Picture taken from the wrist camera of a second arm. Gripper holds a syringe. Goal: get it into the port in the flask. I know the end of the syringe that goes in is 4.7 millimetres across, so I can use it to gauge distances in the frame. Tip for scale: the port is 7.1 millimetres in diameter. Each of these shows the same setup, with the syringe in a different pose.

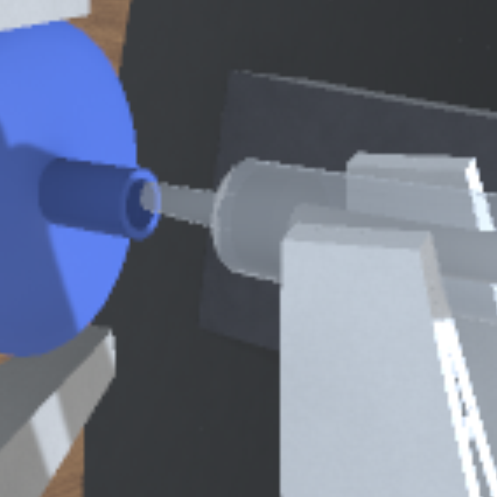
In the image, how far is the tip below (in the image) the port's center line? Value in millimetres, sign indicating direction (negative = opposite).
-1.3
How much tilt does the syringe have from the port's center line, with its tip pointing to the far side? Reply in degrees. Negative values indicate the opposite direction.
7
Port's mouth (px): (141, 204)
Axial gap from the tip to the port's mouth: 1.5 mm

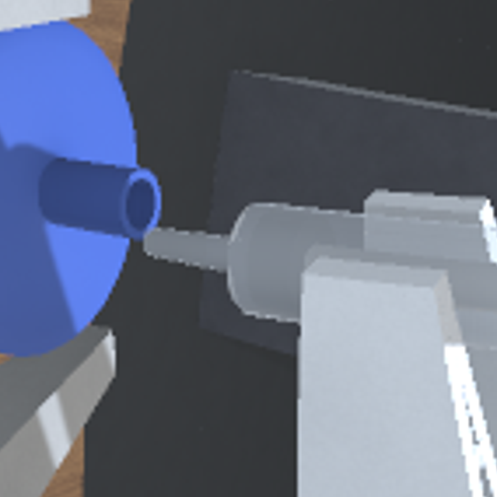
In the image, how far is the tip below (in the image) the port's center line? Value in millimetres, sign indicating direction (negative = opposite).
4.7
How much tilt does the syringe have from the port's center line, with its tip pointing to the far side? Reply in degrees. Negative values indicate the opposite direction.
1
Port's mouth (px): (141, 204)
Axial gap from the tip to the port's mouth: 2.0 mm

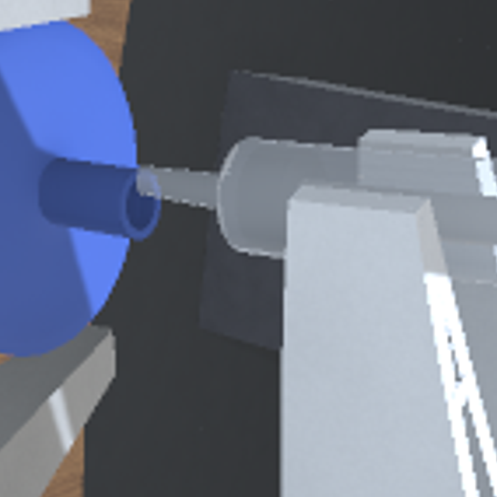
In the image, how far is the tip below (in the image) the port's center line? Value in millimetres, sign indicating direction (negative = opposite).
-3.3
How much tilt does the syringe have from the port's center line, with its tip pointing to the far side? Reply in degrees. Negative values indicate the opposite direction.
2
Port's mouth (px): (141, 204)
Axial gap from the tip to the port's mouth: 0.6 mm

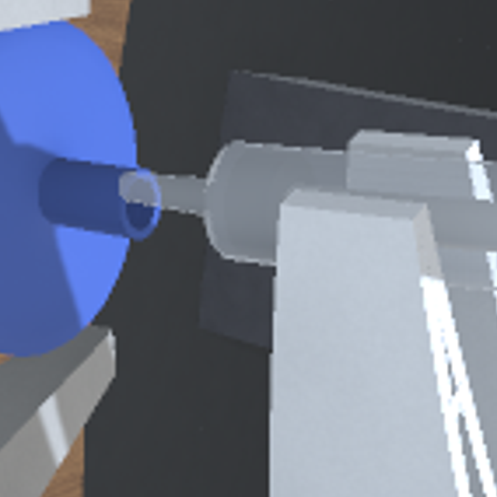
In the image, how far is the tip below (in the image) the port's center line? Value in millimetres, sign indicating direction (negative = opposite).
-2.1
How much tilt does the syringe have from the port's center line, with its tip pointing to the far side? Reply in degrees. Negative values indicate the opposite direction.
0
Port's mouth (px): (141, 204)
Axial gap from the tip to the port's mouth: 1.1 mm

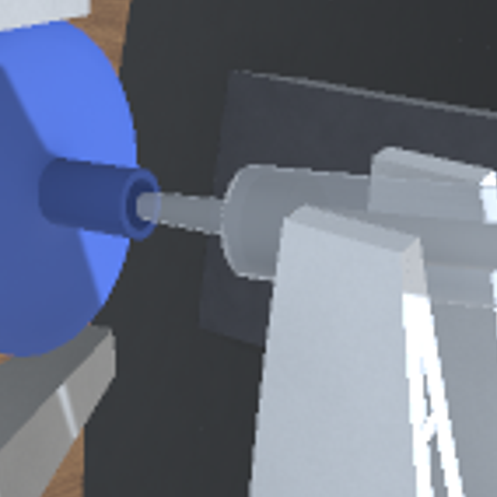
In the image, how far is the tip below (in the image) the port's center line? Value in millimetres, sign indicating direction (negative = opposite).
0.1
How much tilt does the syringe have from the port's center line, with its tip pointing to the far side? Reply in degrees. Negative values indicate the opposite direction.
0
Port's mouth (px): (141, 204)
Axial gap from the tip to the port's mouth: 0.3 mm

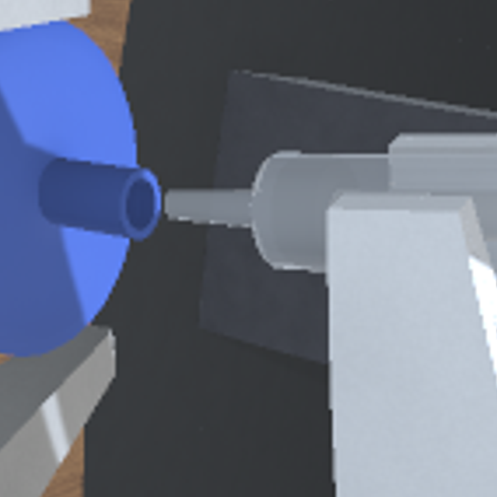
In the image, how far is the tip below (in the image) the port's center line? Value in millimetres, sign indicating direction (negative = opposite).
-0.6
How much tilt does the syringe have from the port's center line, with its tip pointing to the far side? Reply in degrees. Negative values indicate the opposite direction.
2
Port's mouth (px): (141, 204)
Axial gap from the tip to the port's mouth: 5.4 mm

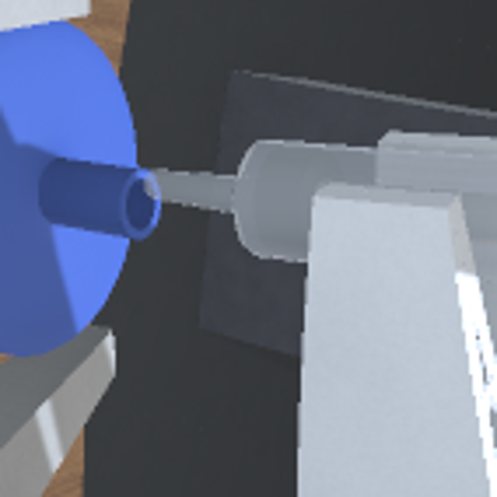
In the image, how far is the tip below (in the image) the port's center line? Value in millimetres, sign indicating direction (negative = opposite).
-2.9
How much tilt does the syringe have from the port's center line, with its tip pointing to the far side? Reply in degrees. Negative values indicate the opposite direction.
0
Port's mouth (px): (141, 204)
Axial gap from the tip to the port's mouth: 4.1 mm

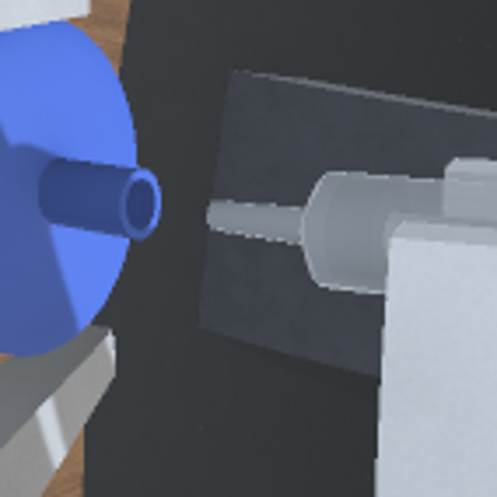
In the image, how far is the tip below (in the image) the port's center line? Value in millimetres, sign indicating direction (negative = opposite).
0.0
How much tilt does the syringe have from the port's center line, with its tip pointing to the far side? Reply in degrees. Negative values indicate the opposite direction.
0
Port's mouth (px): (141, 204)
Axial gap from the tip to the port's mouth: 12.0 mm
